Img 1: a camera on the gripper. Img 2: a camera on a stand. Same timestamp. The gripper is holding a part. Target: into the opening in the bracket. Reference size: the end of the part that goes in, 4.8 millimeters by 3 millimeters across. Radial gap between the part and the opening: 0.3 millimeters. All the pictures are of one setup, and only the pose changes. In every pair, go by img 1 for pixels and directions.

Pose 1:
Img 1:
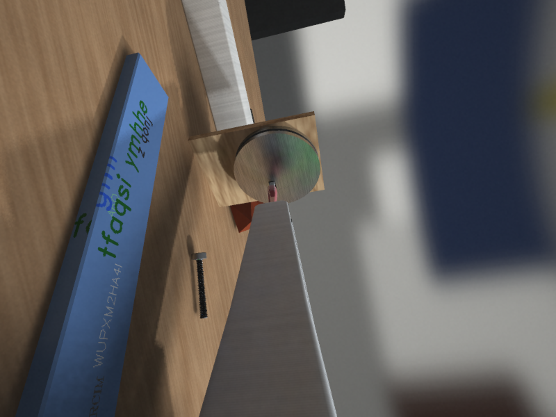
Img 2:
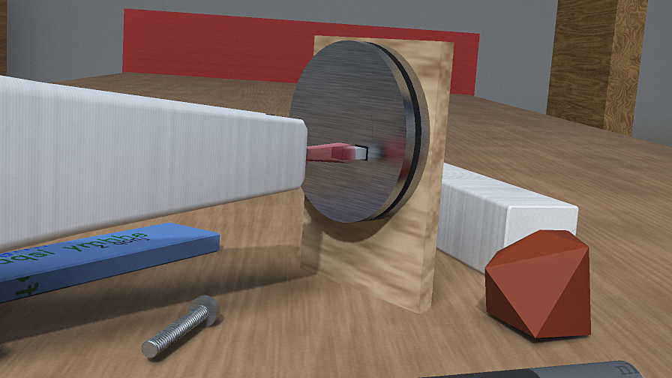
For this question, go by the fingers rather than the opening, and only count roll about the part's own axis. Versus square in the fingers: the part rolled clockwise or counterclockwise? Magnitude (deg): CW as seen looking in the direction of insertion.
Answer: 0°
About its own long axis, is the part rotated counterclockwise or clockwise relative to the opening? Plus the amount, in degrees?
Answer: 0°
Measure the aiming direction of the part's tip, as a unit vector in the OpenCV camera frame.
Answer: [-0.01, -0.68, 0.73]
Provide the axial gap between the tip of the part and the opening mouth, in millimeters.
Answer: 0.2

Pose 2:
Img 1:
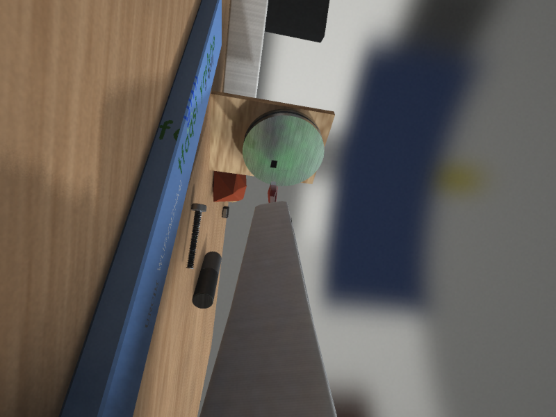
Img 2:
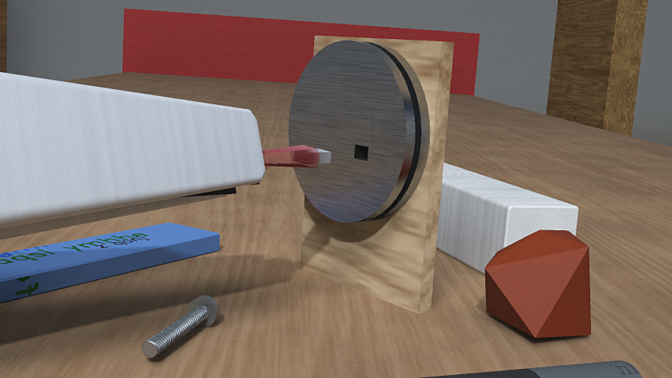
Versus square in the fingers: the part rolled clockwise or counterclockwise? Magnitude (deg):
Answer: 25° clockwise
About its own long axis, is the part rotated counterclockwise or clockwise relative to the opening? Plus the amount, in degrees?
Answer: 3° clockwise
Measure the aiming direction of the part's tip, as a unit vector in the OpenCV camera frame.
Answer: [0.00, -0.69, 0.72]
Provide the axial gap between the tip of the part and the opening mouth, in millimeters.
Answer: 16.2

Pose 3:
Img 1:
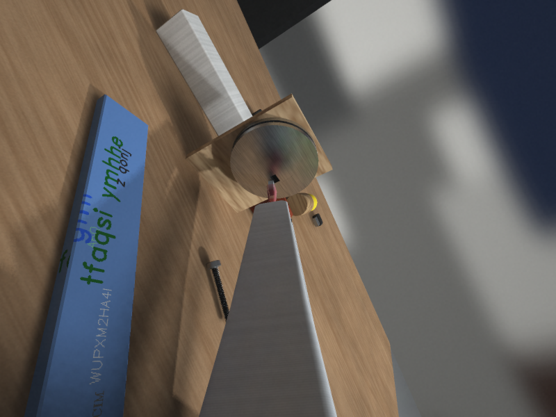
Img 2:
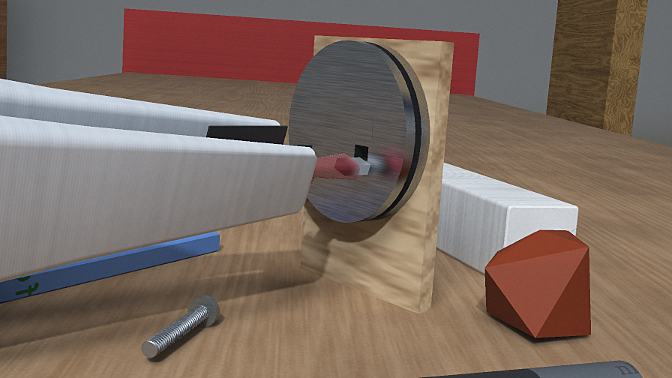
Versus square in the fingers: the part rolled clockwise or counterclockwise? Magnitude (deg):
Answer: 0°
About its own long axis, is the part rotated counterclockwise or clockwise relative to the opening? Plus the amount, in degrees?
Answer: 18° clockwise
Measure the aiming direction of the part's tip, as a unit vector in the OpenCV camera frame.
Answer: [-0.03, -0.70, 0.71]
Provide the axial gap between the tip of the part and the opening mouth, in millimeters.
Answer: 0.2

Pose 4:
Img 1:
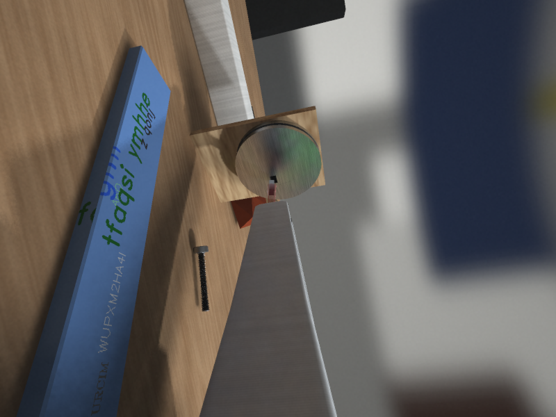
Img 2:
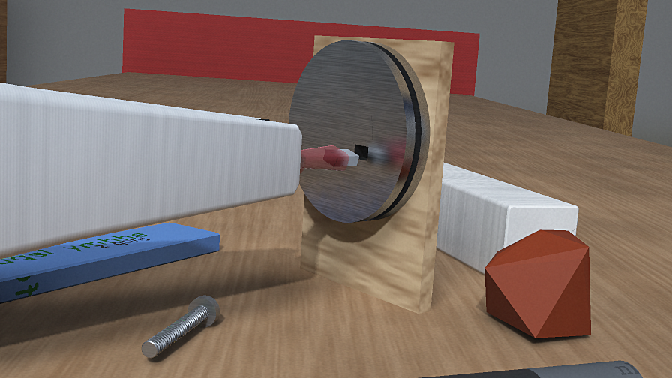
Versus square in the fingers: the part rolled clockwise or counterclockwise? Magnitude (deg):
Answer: 16° clockwise
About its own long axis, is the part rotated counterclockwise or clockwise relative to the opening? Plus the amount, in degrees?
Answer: 16° clockwise
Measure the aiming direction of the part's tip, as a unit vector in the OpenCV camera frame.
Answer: [-0.03, -0.71, 0.70]
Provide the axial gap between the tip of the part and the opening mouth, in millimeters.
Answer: 3.0
